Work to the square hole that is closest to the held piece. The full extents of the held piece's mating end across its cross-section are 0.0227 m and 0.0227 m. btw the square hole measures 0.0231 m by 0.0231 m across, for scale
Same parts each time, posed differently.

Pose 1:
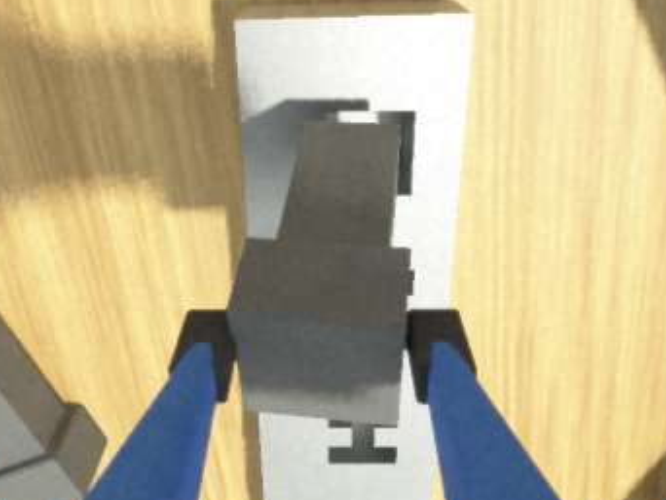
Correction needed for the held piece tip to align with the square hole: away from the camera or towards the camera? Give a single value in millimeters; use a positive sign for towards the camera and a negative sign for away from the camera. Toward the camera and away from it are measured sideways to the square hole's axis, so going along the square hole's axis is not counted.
-3.8
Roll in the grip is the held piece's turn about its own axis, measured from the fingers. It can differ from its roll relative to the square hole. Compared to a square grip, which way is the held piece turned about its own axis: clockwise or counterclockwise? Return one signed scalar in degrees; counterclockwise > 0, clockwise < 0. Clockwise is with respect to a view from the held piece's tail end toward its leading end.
1
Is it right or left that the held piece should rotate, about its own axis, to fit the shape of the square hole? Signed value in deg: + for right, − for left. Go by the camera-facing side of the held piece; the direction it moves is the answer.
0

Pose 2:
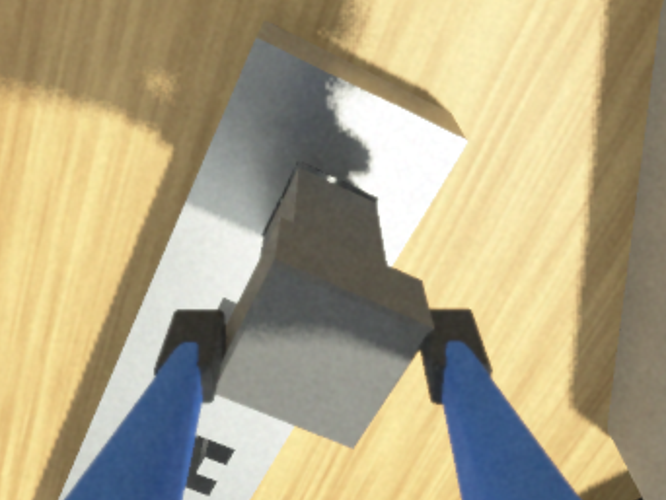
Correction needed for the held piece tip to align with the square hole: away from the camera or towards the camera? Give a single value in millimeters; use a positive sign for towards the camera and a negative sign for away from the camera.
0.1
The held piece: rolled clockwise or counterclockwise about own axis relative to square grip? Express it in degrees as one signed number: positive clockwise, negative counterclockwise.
27
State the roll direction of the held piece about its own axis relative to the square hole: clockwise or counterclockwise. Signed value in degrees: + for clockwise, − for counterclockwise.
0

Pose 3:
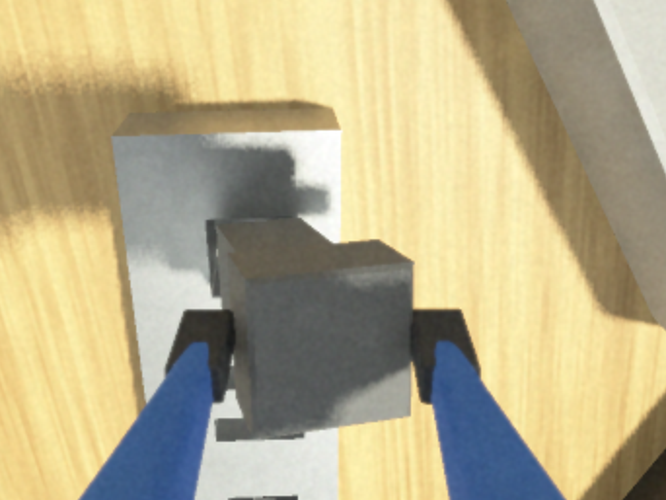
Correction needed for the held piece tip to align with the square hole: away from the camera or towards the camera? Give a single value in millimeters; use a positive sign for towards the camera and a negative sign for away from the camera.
-1.4
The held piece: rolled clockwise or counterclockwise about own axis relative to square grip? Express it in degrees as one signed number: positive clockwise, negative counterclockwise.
-1
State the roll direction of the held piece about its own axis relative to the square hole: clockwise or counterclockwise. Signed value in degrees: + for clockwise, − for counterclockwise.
0

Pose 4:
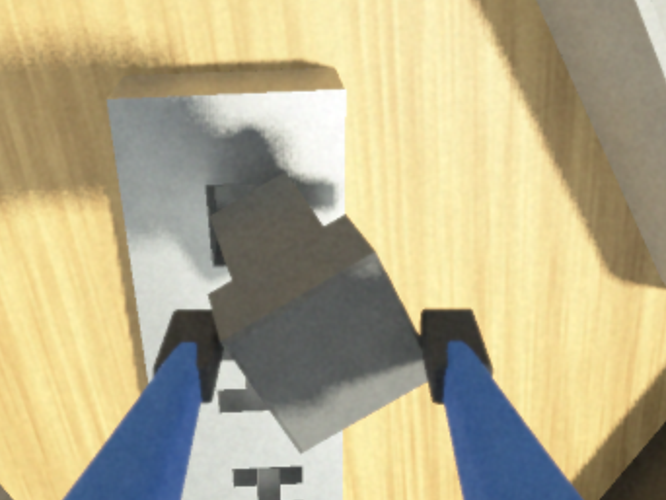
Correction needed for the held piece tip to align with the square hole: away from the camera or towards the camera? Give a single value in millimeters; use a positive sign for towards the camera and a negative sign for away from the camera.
-0.4
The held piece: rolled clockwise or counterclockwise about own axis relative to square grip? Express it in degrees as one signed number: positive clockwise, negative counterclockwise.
-26
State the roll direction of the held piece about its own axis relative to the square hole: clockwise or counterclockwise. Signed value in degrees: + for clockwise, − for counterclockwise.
-26
